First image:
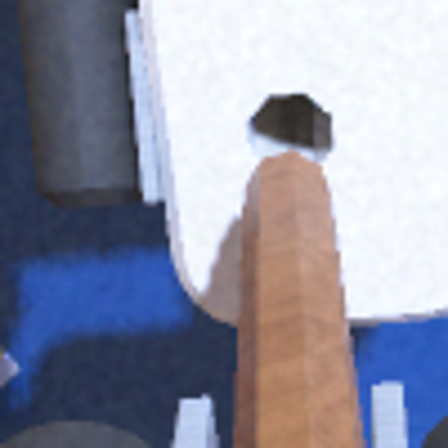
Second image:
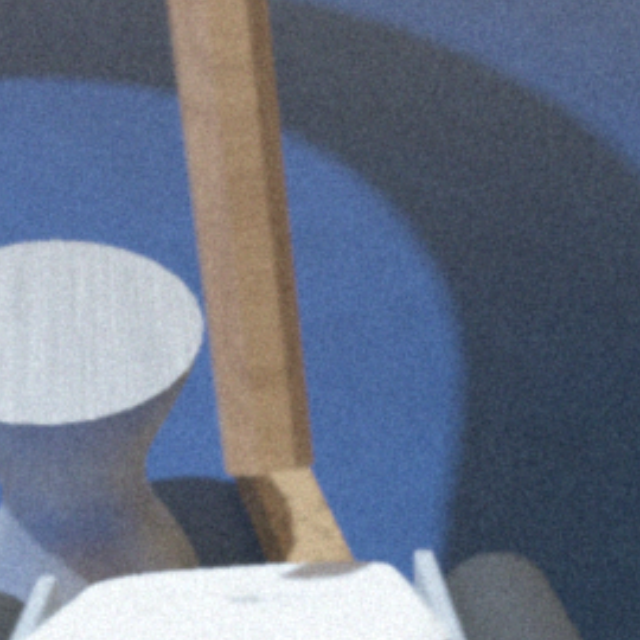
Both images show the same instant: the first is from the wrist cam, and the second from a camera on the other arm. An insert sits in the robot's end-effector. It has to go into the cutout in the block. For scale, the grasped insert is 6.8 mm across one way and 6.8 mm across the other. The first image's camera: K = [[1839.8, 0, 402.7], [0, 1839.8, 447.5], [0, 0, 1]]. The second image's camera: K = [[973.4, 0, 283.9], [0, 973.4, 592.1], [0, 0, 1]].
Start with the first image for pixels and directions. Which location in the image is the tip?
x=288, y=193
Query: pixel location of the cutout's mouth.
x=290, y=136
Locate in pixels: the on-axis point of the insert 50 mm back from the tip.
x=298, y=415
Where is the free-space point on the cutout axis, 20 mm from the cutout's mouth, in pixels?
x=285, y=216
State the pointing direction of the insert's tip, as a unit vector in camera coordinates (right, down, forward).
[-0.07, -0.39, 0.92]
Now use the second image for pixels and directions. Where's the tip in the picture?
x=269, y=468
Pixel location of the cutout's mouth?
x=276, y=594
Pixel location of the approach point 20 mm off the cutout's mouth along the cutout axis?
x=258, y=341
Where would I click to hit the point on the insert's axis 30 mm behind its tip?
x=223, y=62
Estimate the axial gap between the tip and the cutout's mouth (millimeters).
10 mm
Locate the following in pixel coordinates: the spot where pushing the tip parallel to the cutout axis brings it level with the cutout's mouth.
x=278, y=591
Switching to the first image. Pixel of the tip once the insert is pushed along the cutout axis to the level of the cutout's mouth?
x=290, y=154
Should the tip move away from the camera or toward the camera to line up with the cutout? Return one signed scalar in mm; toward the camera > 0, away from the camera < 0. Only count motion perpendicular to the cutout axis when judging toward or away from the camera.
2
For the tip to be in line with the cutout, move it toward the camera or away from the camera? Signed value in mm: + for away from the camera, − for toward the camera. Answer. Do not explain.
-2
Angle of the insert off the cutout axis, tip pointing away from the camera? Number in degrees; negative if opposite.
5
